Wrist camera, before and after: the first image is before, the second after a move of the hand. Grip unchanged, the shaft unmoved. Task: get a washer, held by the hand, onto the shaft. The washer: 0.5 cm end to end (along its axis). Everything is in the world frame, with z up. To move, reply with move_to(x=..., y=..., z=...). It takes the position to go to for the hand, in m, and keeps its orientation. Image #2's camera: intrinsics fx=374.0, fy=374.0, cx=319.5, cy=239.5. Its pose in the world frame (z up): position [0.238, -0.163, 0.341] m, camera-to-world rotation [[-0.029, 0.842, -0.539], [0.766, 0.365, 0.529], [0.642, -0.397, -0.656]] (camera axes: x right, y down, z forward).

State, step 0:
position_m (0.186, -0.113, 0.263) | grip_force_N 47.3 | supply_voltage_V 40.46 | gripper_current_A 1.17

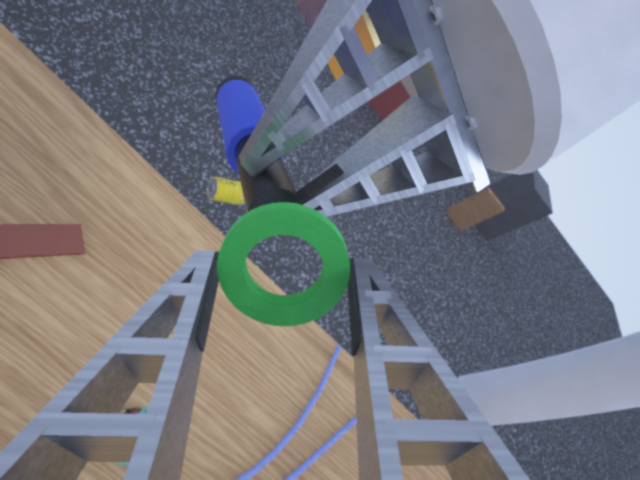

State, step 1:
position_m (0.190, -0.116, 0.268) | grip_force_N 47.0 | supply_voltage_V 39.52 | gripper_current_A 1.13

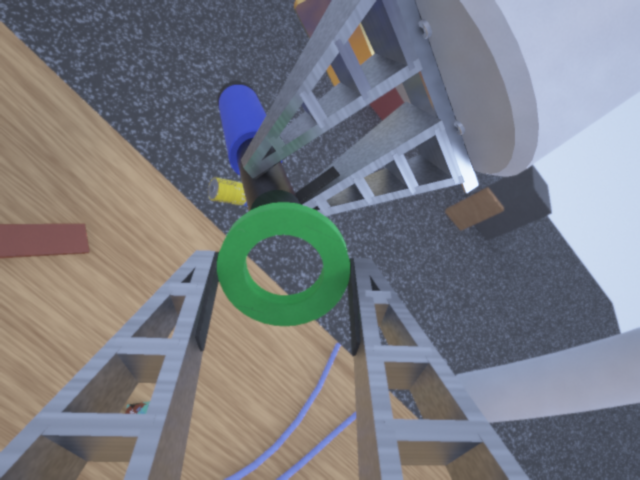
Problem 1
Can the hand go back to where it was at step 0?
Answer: move_to(x=0.186, y=-0.113, z=0.263)
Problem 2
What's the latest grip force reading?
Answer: 47.0 N
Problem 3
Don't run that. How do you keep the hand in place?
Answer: move_to(x=0.190, y=-0.116, z=0.268)
